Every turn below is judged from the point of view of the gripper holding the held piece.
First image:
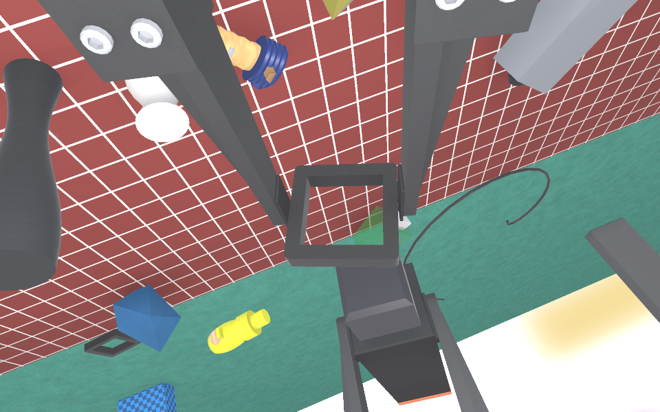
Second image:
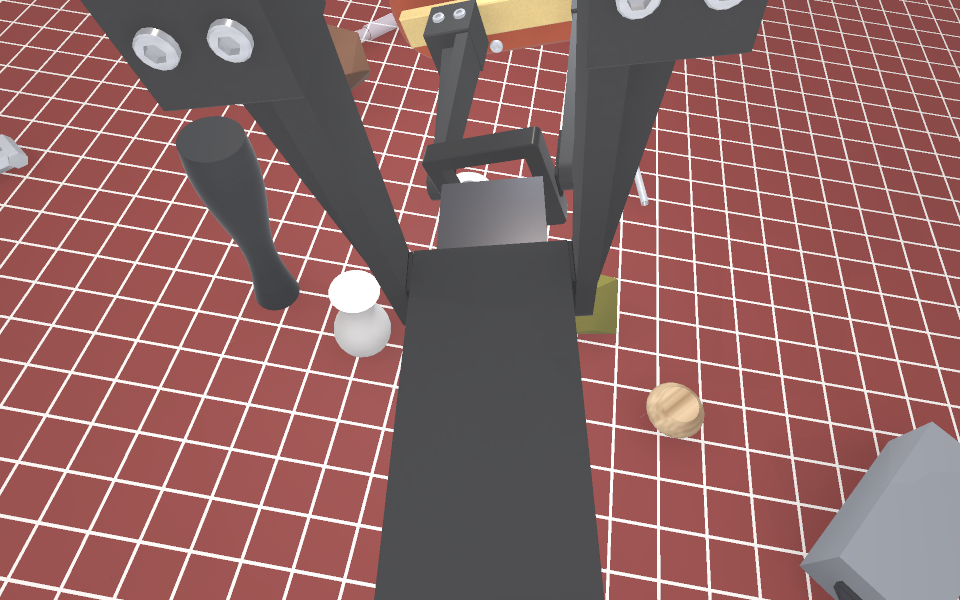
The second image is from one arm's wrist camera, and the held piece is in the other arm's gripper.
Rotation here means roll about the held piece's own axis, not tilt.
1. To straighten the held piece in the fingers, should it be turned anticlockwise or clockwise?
Anticlockwise
